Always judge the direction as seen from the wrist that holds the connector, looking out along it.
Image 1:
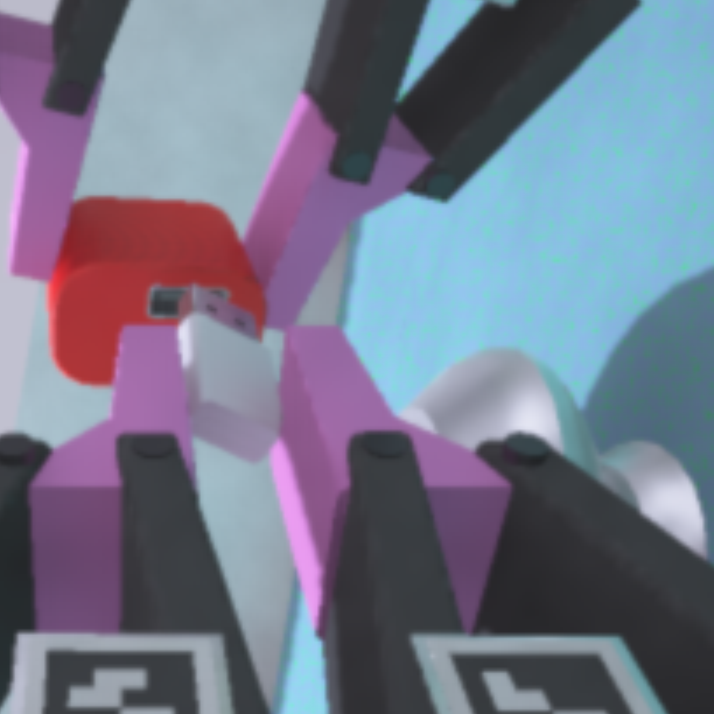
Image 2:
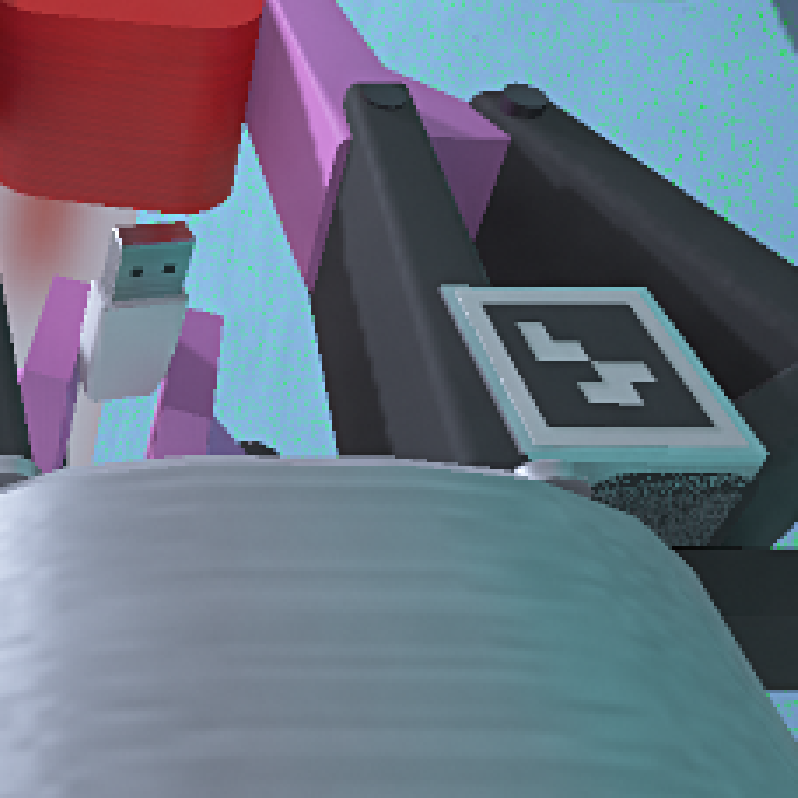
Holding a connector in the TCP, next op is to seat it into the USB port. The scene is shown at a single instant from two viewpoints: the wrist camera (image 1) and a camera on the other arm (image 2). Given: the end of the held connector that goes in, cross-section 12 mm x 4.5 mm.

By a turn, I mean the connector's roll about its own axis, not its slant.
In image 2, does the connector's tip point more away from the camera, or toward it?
Toward
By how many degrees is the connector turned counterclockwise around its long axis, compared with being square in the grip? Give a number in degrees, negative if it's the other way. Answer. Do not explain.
-29
